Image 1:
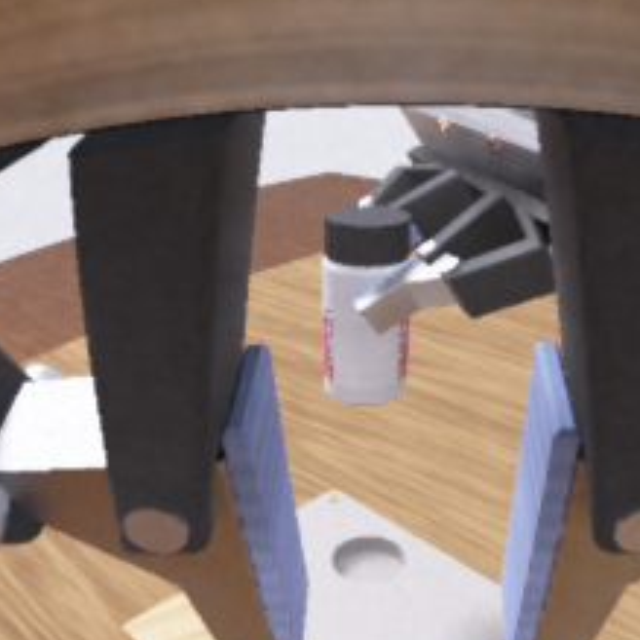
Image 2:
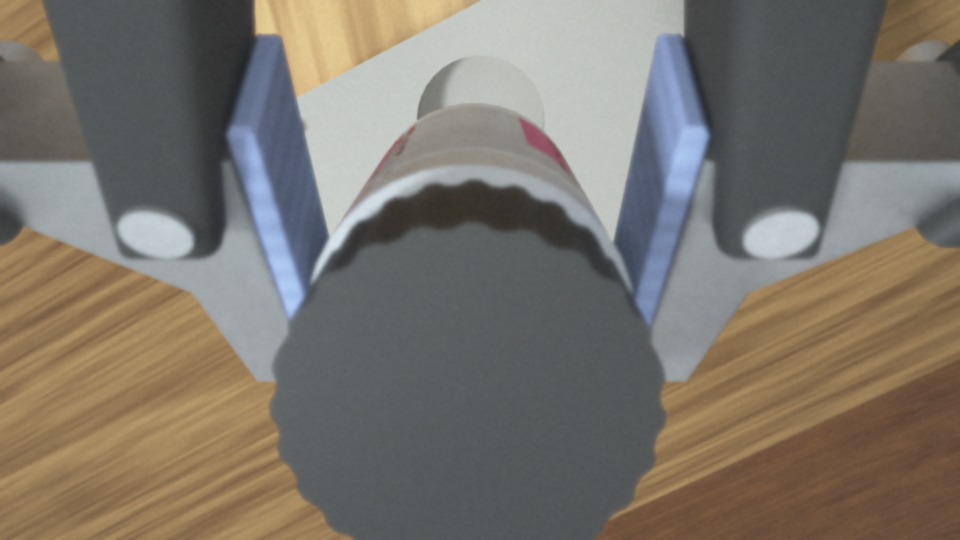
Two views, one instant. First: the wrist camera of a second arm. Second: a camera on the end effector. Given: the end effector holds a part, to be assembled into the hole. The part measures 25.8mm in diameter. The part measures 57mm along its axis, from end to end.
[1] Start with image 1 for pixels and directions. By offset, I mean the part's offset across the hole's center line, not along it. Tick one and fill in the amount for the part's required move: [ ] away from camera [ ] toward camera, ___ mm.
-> Away from camera, 0.8 mm
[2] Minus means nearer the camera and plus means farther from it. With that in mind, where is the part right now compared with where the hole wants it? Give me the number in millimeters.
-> -0.8 mm
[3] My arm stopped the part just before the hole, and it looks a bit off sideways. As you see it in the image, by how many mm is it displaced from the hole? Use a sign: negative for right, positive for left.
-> +0.7 mm
